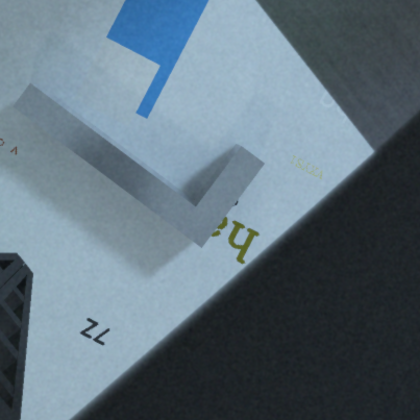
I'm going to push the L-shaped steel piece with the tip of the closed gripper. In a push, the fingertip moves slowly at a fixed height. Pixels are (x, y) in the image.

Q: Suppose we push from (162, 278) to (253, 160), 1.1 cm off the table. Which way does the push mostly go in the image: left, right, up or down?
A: up

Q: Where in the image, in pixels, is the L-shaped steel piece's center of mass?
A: (144, 168)

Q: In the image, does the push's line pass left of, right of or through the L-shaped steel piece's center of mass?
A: Right of it

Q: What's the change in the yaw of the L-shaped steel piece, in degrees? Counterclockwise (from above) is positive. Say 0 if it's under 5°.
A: 38
